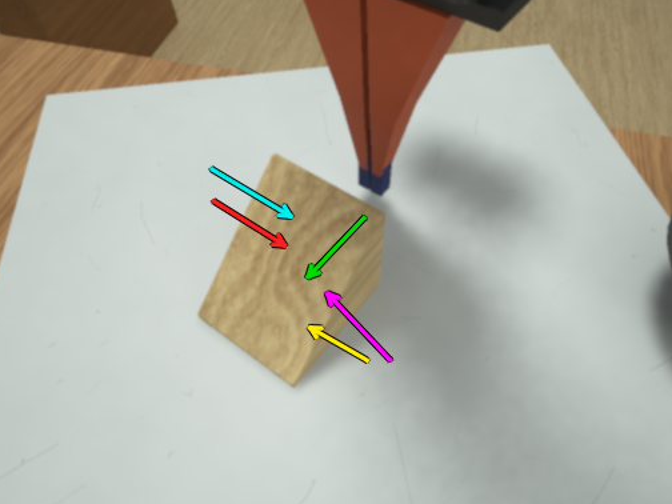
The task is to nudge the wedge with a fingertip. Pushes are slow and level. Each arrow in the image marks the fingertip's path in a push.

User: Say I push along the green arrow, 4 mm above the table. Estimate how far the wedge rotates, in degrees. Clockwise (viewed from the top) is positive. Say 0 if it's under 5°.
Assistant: 0
